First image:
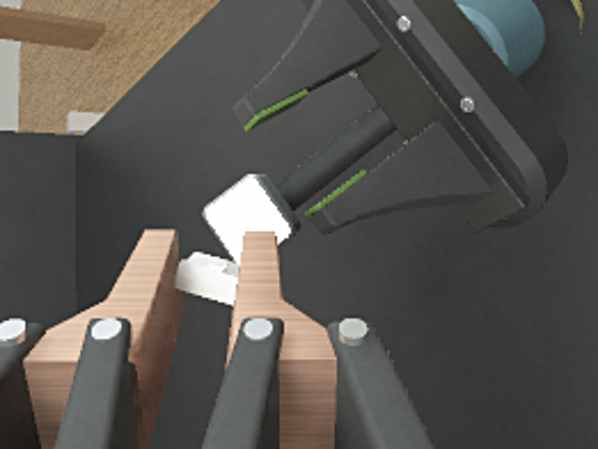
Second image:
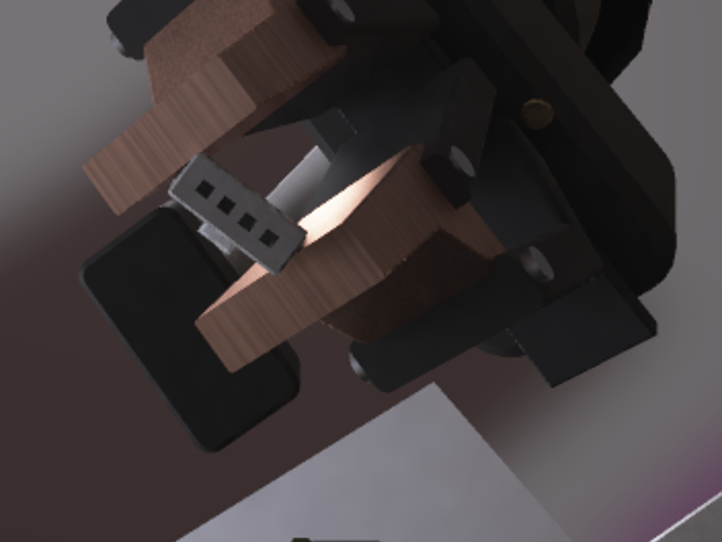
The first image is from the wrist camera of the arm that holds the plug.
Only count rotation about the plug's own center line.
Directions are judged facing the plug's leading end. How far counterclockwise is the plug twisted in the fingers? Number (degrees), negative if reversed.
16
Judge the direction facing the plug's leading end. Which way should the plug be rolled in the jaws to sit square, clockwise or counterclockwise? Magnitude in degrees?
Clockwise, 16°
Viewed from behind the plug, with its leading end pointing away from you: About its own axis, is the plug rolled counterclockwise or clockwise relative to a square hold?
Clockwise
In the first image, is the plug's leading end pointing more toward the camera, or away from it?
Away
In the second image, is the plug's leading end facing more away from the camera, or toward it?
Toward
